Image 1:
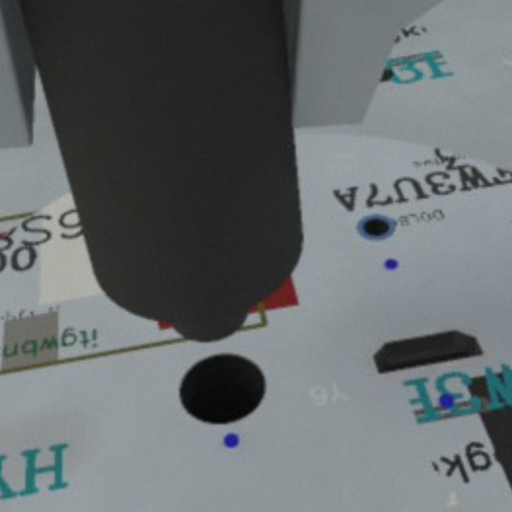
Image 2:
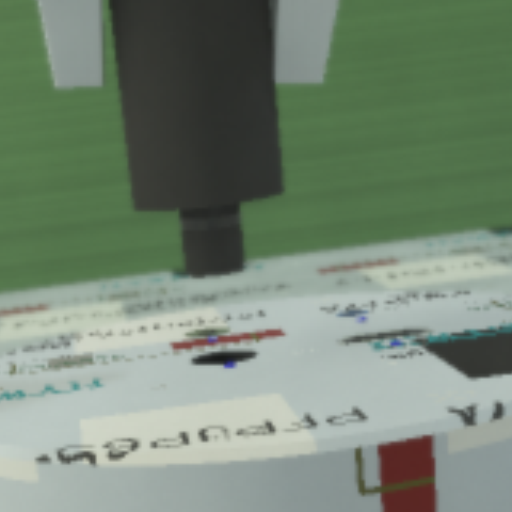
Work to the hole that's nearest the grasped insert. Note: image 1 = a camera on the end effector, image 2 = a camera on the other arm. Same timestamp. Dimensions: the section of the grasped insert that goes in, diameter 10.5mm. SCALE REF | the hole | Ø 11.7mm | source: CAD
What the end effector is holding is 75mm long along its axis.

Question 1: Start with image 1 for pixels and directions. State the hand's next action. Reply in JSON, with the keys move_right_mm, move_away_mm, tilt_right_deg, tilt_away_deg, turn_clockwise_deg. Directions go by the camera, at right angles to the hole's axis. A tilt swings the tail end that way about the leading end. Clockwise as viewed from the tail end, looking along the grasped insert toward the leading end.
{"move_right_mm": -0.1, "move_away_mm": -0.2, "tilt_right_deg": 0, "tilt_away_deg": 0, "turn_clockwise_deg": 0}

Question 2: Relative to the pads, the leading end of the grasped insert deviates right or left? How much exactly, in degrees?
6° right
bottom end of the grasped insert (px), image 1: (209, 312)
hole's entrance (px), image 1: (222, 387)
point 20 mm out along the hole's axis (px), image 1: (203, 285)
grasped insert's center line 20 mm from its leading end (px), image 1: (188, 194)
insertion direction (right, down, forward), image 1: [0.13, 0.79, 0.59]
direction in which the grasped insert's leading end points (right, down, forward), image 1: [0.13, 0.80, 0.59]
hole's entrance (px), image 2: (223, 357)
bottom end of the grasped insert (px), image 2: (215, 272)
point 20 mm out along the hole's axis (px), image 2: (211, 242)
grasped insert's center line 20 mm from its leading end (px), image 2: (203, 152)
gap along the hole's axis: 15 mm
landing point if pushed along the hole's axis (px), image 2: (224, 357)
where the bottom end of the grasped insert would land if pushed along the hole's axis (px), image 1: (223, 386)

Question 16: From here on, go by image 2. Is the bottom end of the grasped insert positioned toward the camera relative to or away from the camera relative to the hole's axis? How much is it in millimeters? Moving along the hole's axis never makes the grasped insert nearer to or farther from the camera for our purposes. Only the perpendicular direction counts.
0 mm

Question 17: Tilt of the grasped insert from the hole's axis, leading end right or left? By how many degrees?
0°
